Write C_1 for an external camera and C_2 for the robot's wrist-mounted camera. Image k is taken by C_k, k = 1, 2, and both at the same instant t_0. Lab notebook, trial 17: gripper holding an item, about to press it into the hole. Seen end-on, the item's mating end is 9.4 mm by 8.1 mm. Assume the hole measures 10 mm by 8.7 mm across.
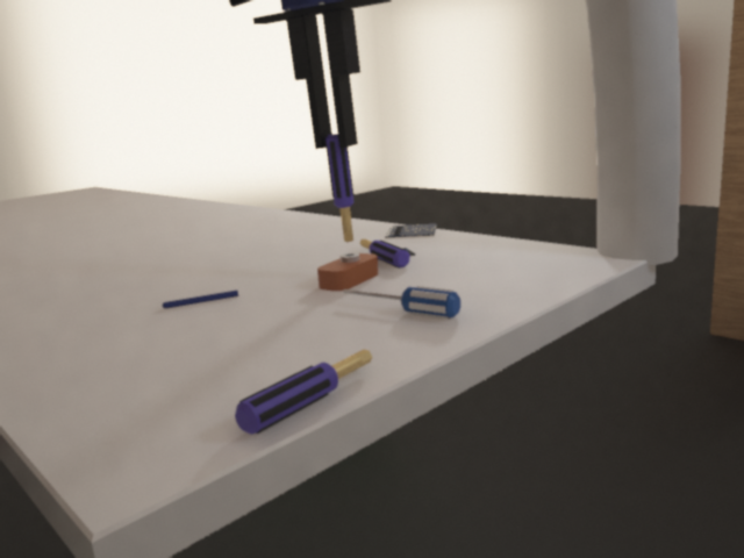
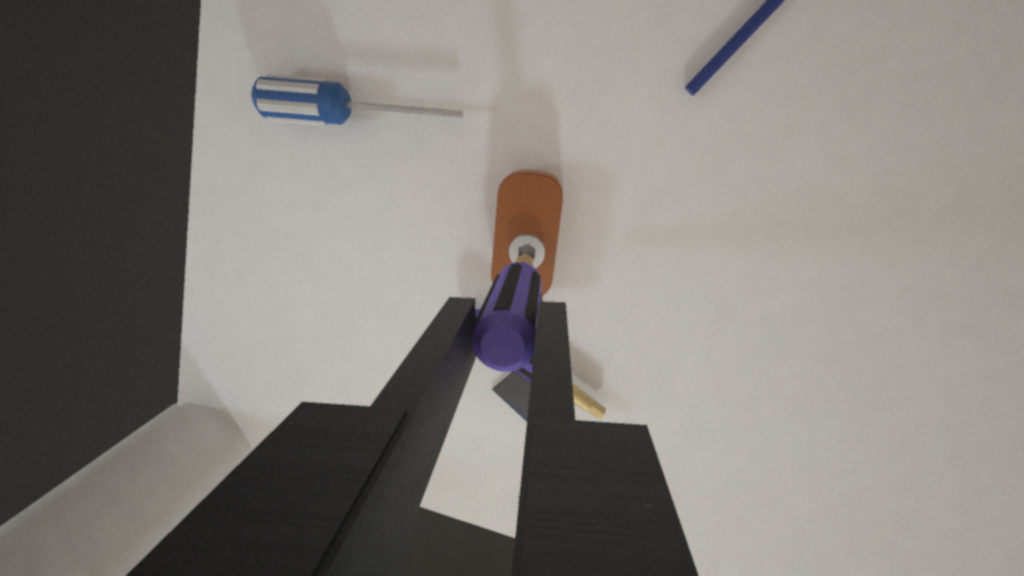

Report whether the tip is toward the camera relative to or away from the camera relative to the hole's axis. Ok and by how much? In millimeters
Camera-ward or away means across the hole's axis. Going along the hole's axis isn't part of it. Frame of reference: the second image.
Away, 1.3 mm
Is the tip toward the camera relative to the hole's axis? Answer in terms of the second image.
No
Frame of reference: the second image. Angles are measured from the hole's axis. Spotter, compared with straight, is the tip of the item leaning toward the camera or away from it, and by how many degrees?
Away from the camera, 3°
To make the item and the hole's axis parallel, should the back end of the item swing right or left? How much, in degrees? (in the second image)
0°
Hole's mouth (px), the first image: (349, 254)
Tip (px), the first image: (349, 241)
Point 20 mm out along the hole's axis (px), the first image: (347, 234)
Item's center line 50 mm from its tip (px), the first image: (342, 189)
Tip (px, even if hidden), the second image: (524, 262)
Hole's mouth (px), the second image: (526, 253)
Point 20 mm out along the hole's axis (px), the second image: (523, 263)
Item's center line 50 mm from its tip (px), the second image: (517, 292)
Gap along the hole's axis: 13.2 mm
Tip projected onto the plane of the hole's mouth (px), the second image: (526, 255)
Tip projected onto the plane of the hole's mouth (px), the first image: (350, 254)
